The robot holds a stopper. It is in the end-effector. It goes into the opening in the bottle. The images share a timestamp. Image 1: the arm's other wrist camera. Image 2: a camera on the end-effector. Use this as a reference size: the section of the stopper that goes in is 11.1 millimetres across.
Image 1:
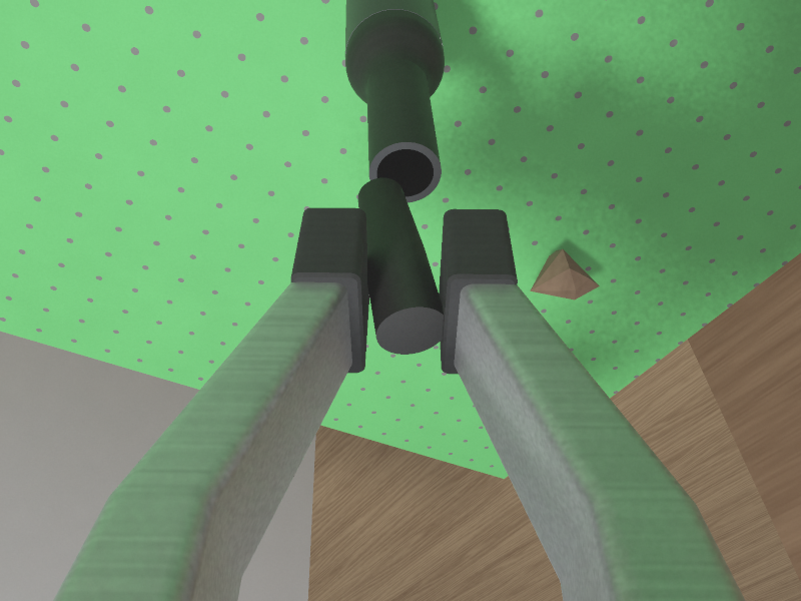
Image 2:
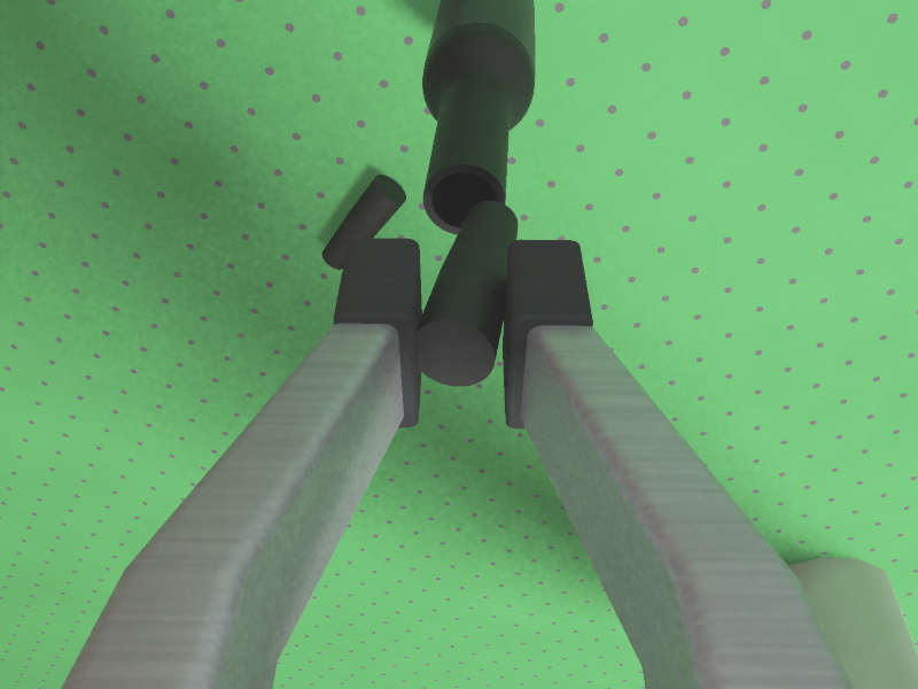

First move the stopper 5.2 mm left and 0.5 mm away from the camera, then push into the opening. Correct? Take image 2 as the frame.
Not yet. Tilt the stopper's back end 7° right and 2° away from the camera, pivoting on its leading end. Then make that move, and push it straight in.
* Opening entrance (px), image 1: (405, 173)
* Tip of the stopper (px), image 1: (380, 196)
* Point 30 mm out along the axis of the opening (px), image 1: (414, 274)
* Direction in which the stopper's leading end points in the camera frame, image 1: [-0.17, -0.73, 0.66]
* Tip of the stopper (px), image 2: (492, 224)
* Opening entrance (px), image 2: (464, 201)
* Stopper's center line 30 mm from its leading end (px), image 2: (458, 333)
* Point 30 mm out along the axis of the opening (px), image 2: (451, 310)
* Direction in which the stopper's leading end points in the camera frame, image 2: [0.19, -0.63, 0.75]
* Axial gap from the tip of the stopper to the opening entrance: 7.1 mm
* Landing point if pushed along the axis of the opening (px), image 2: (493, 201)
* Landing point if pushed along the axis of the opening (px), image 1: (379, 175)
